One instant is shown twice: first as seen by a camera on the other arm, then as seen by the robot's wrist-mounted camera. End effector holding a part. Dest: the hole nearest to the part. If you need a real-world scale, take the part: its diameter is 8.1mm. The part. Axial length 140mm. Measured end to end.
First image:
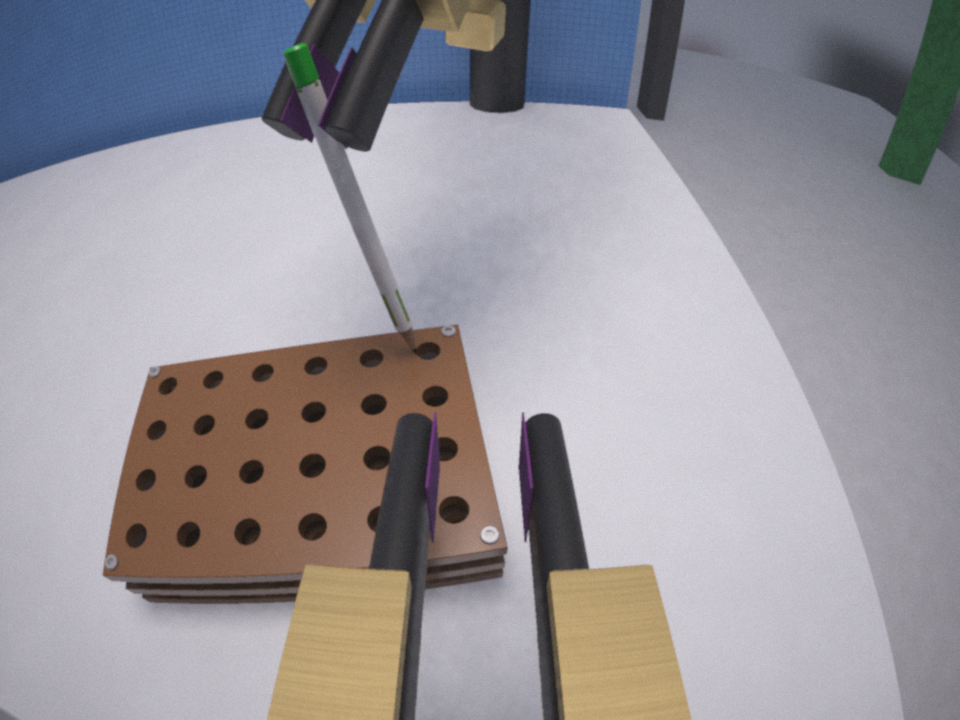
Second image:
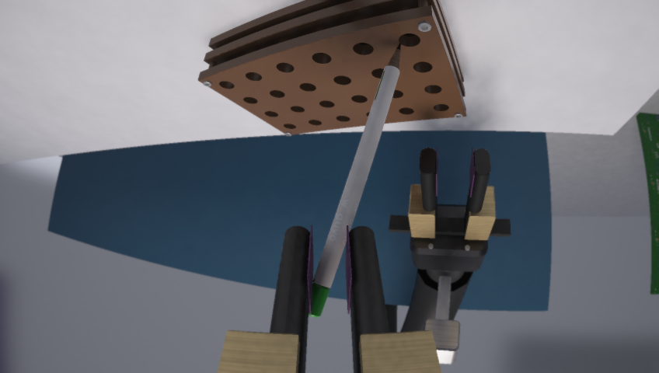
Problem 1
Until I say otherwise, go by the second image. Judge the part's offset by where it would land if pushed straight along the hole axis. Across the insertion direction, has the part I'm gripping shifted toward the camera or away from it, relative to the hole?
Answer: It has shifted away from the camera.
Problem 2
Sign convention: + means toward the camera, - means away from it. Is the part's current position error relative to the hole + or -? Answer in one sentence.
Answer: The error is -.
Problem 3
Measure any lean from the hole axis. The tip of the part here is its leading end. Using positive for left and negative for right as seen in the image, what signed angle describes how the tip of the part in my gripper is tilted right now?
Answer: -13°
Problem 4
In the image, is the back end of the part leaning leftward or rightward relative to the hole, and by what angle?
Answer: Leftward, 13°
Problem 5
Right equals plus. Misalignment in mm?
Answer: -4.9 mm
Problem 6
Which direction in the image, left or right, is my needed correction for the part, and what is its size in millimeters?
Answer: Right, 4.9 mm
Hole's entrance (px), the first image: (428, 350)
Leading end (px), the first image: (416, 354)
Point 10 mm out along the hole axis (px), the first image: (426, 335)
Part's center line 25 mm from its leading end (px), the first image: (398, 313)
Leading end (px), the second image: (400, 44)
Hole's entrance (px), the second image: (409, 40)
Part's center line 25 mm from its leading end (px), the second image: (388, 81)
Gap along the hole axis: 0.2 mm
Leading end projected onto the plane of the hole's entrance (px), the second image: (400, 43)
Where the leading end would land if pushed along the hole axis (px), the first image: (416, 354)
